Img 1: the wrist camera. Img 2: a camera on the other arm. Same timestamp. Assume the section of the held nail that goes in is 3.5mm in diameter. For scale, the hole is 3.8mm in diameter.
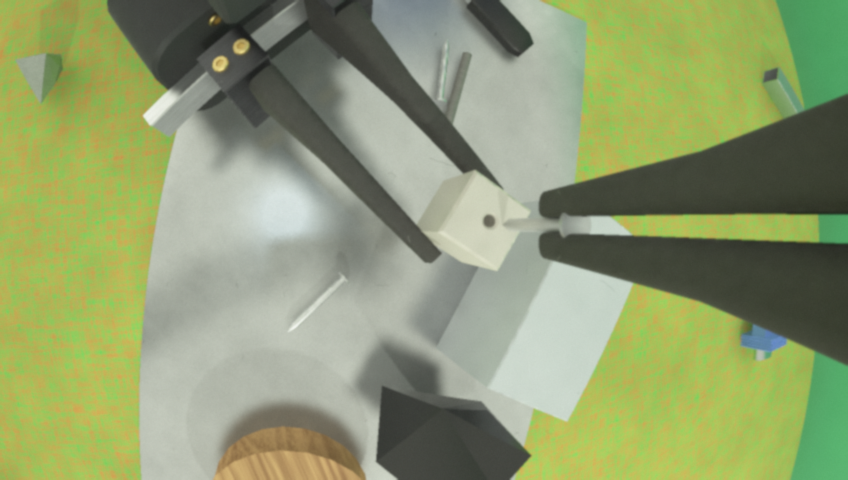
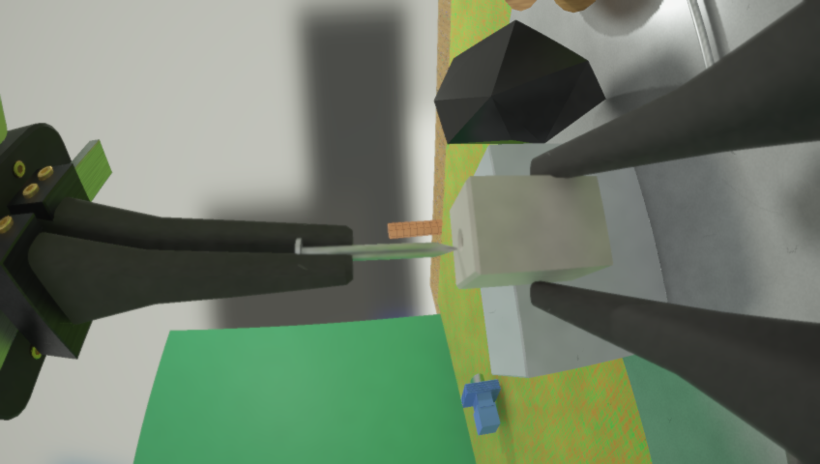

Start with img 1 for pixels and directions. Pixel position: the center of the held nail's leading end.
(502, 224)

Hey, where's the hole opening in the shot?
(490, 220)

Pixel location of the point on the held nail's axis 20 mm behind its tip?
(538, 224)

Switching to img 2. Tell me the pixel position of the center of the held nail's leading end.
(457, 248)

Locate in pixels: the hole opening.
(460, 239)

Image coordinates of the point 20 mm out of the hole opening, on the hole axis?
(369, 243)

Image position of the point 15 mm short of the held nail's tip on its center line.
(391, 251)

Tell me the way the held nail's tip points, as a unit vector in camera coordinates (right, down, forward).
[0.99, -0.04, 0.09]

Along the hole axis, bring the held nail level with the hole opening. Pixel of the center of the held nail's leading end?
(457, 248)

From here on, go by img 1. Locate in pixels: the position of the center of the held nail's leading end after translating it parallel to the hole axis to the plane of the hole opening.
(502, 224)

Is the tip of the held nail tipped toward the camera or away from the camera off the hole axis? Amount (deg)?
0°

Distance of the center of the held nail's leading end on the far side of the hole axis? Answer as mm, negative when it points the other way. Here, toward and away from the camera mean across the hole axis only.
4

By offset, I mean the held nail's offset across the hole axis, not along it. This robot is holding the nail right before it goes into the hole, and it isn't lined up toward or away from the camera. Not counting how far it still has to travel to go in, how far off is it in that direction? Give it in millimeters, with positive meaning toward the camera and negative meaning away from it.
-4 mm

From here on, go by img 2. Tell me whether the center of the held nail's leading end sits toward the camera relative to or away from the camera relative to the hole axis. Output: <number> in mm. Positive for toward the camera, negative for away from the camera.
-3

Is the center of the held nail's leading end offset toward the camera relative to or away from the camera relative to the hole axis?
away
